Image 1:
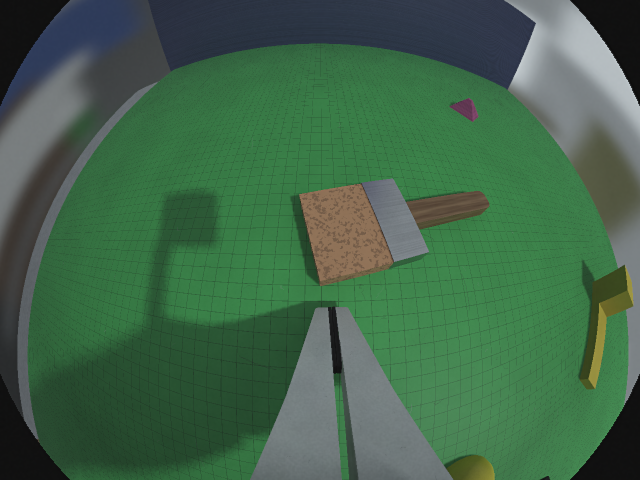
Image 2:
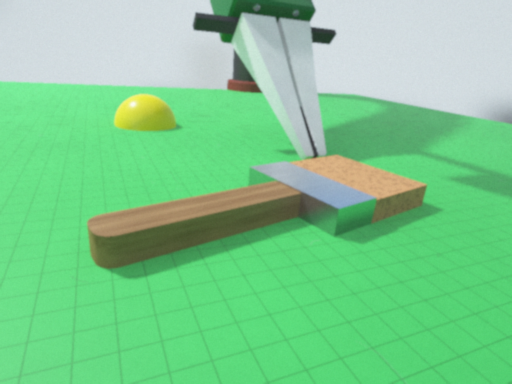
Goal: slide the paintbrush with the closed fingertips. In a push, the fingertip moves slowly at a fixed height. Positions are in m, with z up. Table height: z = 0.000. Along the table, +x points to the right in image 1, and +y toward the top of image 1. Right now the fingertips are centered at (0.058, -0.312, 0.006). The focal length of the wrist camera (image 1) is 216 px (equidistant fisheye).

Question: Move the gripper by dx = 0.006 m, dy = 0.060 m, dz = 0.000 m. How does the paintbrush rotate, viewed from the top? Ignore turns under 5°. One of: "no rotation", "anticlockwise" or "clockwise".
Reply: clockwise
